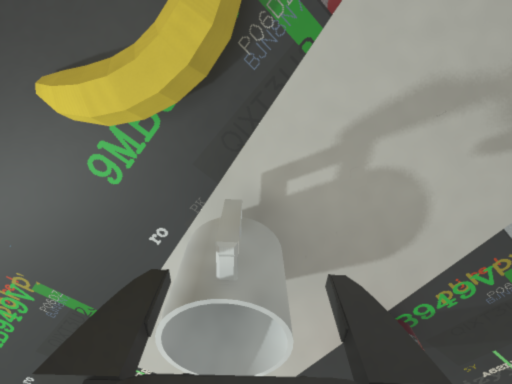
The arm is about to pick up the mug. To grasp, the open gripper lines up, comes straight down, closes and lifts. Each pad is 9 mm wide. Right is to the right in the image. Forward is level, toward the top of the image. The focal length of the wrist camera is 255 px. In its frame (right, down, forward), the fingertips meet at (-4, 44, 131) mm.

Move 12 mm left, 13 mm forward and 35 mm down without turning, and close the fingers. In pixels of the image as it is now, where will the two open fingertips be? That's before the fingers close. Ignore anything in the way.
(164, 216) and (295, 220)

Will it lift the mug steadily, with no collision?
Yes
